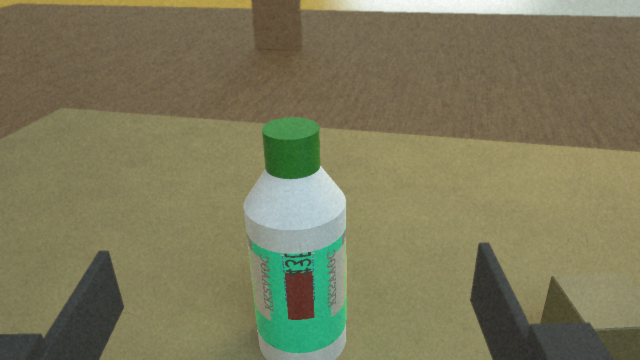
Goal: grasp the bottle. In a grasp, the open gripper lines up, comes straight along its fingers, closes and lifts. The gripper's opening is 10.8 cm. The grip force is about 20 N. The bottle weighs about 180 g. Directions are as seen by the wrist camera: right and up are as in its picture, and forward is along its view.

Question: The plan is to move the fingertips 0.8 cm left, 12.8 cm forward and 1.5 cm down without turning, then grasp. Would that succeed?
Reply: Yes

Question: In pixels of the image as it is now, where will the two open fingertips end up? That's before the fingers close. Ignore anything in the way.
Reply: [194, 260] and [389, 256]

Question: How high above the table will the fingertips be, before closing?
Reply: 6.3 cm
